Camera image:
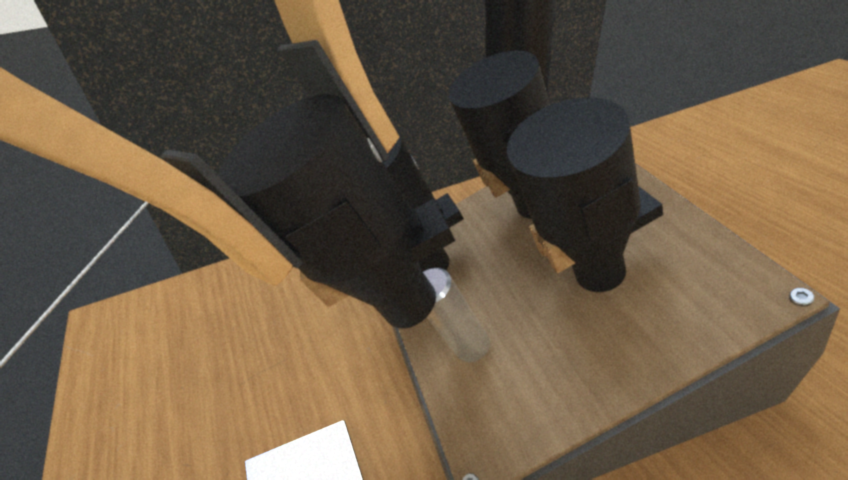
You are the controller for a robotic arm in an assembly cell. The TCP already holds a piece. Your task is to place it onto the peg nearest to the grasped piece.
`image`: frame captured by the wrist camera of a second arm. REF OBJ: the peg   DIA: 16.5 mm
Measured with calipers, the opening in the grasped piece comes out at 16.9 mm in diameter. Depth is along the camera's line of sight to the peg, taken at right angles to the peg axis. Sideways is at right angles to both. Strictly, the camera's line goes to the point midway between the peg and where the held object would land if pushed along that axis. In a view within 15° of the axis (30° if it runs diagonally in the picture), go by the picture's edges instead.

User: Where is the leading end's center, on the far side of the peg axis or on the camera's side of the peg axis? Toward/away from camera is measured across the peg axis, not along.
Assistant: Camera's side
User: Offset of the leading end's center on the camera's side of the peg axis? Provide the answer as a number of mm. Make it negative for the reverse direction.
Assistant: 2.3
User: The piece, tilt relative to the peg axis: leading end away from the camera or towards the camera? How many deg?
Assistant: 1° towards
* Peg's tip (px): (429, 284)
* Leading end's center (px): (410, 303)
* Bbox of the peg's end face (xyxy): [412, 268, 446, 300]
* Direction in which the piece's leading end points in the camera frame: [0.41, 0.63, 0.66]
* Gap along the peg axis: 0.3 mm
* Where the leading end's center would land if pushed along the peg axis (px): (410, 304)
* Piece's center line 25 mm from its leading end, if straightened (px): (378, 263)
